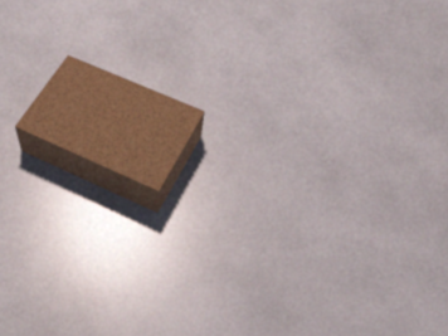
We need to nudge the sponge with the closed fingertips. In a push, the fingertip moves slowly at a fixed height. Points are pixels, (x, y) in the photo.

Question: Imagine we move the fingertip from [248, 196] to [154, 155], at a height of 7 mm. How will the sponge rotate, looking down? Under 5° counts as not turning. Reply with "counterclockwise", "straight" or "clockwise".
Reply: straight

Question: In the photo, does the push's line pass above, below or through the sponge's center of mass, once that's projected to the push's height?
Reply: Through it

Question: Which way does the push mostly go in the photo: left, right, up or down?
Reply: left
